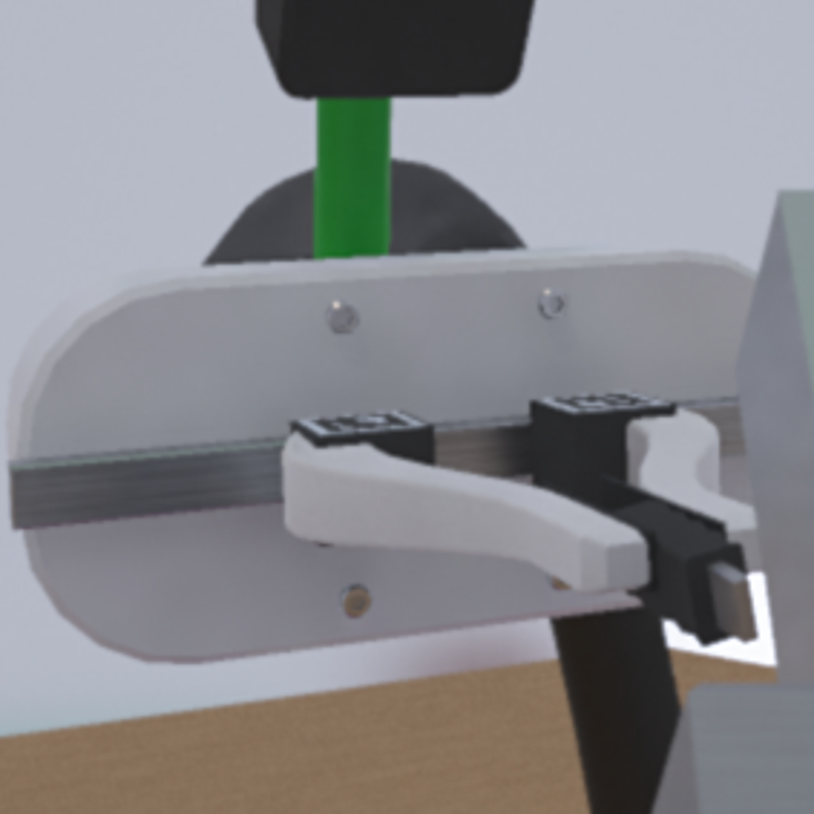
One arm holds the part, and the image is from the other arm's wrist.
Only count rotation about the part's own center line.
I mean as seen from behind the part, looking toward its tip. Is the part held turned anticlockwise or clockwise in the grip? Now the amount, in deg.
10° clockwise
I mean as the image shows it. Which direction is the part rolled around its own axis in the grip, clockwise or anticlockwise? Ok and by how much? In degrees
10° anticlockwise
